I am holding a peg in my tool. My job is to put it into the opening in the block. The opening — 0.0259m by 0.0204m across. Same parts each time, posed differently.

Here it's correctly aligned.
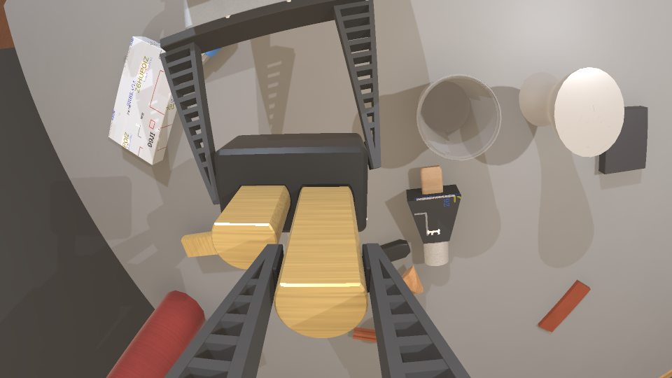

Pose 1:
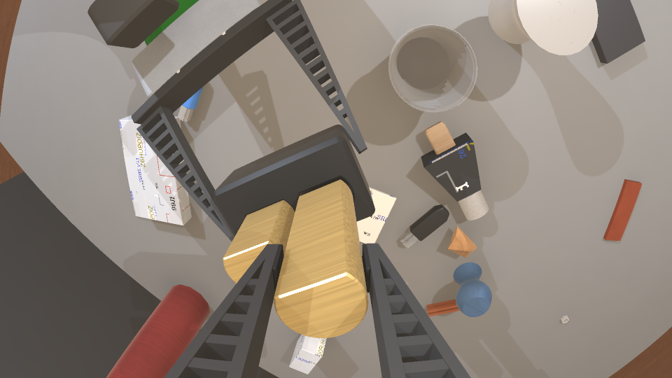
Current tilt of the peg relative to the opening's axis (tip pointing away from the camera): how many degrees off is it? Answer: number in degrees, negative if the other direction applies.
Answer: 0
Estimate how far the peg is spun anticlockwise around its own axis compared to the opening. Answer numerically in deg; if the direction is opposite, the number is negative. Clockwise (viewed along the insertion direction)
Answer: 0
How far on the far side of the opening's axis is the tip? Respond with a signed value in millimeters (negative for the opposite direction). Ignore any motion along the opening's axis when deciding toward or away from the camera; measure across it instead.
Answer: 0
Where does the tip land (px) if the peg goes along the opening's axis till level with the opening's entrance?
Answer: (326, 198)

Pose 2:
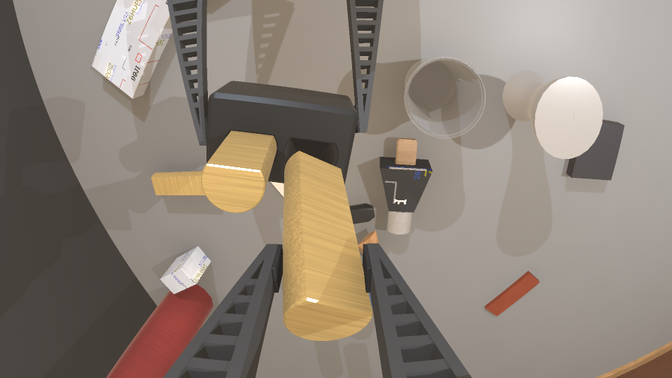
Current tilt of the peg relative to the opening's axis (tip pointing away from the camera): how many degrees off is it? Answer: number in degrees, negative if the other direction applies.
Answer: -9
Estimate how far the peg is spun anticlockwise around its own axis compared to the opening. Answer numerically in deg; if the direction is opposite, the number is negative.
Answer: -20
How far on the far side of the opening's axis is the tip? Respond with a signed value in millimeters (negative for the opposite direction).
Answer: 2
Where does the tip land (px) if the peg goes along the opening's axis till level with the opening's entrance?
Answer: (313, 158)

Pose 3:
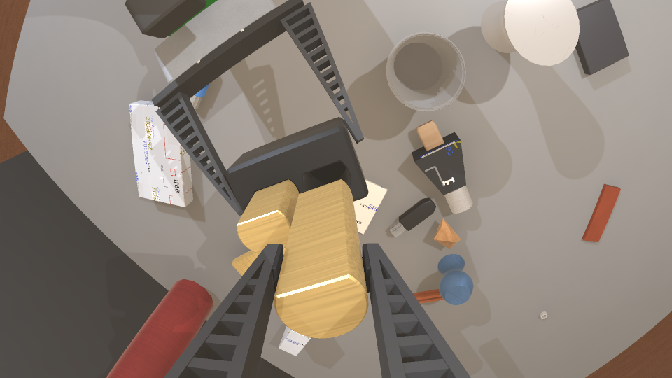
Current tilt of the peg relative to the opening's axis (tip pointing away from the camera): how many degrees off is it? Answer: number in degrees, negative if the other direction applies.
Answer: 0
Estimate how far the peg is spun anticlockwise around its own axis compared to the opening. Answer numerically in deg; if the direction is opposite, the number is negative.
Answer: 0
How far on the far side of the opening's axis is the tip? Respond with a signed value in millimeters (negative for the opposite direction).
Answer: 0
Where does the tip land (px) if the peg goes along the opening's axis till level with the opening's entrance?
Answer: (326, 180)
